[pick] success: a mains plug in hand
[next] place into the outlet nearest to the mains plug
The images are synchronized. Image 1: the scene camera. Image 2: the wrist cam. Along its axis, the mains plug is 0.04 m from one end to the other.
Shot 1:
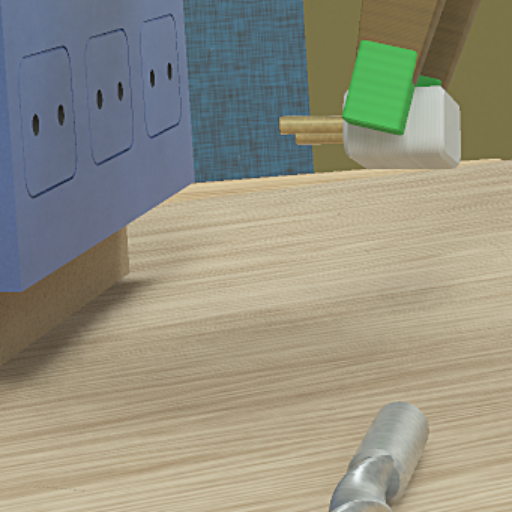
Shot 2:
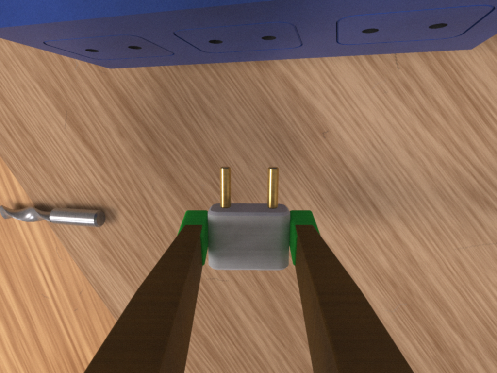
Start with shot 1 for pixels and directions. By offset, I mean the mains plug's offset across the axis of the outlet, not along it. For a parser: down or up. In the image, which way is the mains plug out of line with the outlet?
down
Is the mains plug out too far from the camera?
Yes
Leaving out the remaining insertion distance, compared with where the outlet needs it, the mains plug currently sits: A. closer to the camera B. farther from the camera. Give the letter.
B
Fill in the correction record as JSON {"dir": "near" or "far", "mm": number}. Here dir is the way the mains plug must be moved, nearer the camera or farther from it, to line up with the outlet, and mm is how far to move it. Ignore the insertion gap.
{"dir": "near", "mm": 1}
